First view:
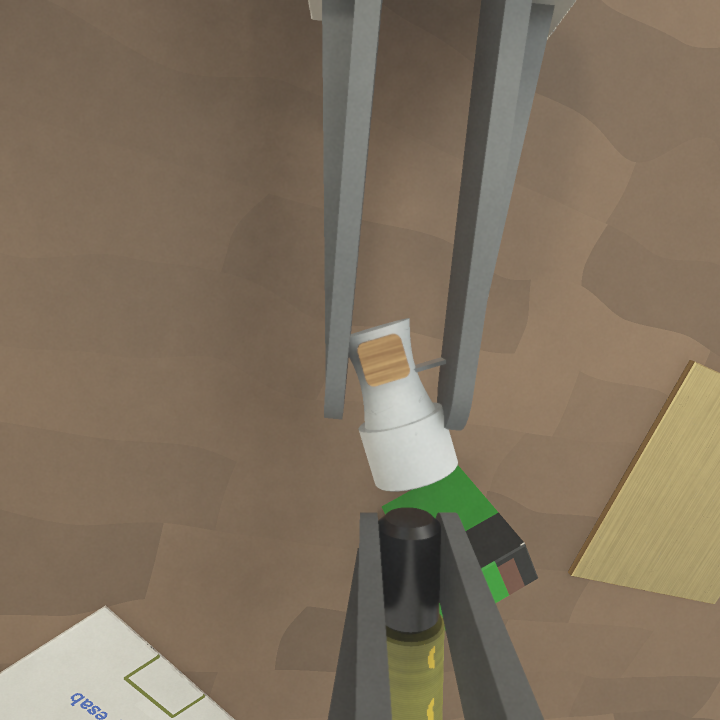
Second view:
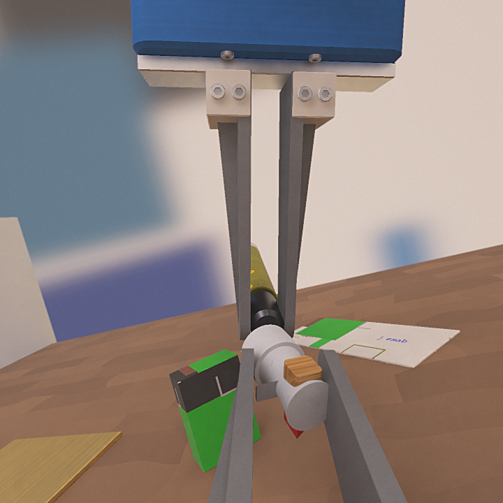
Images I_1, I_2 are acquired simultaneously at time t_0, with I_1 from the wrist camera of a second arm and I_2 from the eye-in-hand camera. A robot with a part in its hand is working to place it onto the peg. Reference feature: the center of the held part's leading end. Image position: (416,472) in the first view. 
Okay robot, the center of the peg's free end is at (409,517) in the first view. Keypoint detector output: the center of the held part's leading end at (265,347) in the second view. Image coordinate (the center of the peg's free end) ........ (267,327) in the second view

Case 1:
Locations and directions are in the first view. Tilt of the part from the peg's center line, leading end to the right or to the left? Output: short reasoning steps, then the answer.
Leading end at (416,472)
30 mm back along its center line: (383,359)
If it were straight, that would be at (418,355)
The difference has a component of 35.0 px to the left
At about 4.06 px/mm, that's 35.0 / 4.06 = 8.6 mm
Its back end leans asin(8.6 / 30) = 17° that way, so its leading end points to the right
Answer: right

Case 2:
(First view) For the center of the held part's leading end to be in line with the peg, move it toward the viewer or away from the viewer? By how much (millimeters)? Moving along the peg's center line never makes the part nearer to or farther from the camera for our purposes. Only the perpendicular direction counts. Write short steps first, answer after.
The first view: leading end at (416,472), peg at (409,517)
The second view: leading end at (265,347), peg at (267,327)
Let g be the gap along the axis, d the offset away from the first view's camera, and s the offset to the right in the first view
s ≈ 1.7 mm
In the first view it looks 10.8 mm out along the axis: 0.91 g + 0.41 d = 10.8
In the second view it looks 7.8 mm out along the axis: 0.46 g + 0.83 d - 0.32 s = 7.8
Solving: g = 9.8 mm, d = 4.6 mm
Answer: toward, 4.6 mm

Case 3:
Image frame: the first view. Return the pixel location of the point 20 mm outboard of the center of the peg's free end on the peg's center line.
(410,438)

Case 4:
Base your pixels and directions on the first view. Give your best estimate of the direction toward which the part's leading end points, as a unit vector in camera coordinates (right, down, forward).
[0.29, 0.95, 0.09]

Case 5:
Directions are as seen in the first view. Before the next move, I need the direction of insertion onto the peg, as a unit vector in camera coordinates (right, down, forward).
[0.00, 0.99, 0.13]

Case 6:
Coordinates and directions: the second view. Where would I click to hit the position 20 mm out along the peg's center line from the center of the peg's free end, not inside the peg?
(274,350)

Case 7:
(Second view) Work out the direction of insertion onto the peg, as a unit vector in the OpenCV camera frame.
[-0.08, -0.25, 0.97]

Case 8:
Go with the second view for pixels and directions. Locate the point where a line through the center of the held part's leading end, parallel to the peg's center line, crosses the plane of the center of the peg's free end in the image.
(262,336)

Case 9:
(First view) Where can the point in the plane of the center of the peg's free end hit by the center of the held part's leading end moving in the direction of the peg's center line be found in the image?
(415,509)

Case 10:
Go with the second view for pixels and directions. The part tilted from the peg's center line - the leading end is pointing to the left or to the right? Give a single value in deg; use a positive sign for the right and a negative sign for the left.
-16

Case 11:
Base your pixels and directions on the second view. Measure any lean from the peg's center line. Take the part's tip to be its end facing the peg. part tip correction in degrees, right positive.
16
